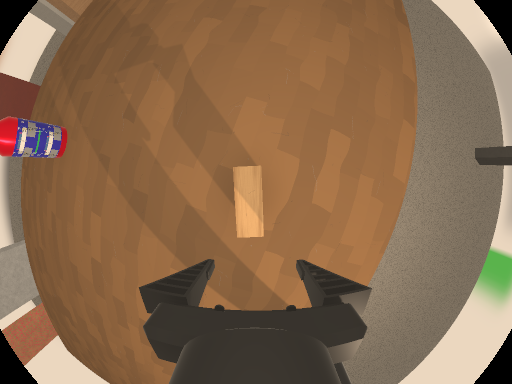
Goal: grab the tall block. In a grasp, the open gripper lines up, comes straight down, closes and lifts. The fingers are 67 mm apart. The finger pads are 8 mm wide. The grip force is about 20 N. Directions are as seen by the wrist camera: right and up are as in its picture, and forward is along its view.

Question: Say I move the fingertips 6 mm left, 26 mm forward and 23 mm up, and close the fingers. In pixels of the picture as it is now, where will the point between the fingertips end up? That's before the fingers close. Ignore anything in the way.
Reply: (249, 231)

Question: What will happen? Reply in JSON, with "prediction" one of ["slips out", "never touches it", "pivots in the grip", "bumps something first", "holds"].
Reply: {"prediction": "holds"}
